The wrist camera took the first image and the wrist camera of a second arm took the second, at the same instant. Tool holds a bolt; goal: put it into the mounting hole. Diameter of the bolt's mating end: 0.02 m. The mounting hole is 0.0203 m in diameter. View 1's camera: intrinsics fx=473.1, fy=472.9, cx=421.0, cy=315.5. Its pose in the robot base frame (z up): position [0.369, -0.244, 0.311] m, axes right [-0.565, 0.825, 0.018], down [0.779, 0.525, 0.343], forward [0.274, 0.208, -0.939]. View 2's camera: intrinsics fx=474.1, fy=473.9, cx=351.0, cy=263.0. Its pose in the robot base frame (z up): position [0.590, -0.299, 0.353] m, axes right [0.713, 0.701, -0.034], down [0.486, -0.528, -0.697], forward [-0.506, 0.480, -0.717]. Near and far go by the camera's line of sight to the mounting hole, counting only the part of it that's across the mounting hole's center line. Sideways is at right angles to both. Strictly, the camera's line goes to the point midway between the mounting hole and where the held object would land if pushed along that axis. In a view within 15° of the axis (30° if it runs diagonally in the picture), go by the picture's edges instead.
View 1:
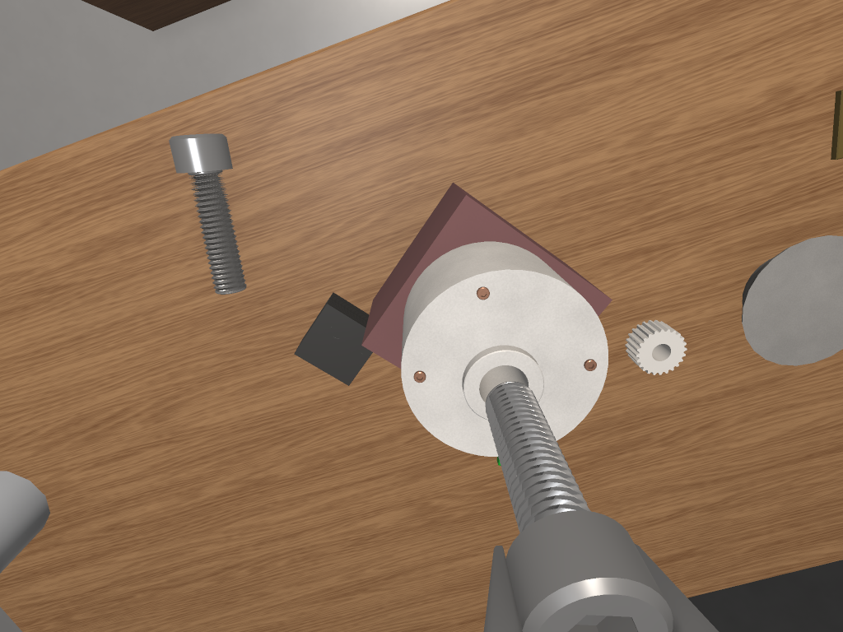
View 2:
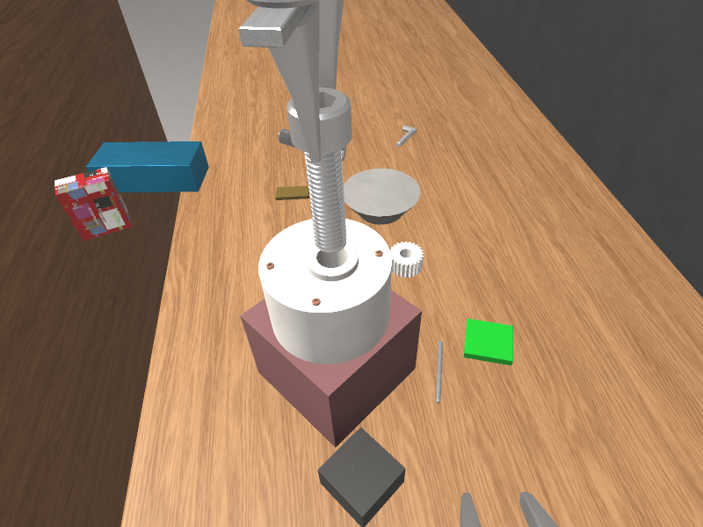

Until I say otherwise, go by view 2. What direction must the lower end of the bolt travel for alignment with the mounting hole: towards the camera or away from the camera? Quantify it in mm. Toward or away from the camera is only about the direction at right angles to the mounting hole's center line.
Towards, 0.1 mm
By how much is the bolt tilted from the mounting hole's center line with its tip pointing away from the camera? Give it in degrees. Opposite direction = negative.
0.0
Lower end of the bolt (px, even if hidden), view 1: (509, 402)
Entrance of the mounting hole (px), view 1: (503, 387)
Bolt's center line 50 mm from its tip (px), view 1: (543, 492)
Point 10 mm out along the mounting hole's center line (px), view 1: (508, 400)
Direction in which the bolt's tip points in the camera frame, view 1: [-0.02, -0.34, 0.94]
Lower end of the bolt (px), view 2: (331, 242)
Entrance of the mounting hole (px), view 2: (332, 256)
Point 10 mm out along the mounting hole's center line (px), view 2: (331, 245)
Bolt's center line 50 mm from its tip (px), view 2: (325, 175)
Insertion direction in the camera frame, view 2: [0.03, 0.70, 0.72]
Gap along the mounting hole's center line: 12.1 mm
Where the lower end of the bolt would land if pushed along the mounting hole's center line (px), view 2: (332, 256)
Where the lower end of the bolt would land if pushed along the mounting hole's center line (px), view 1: (504, 387)
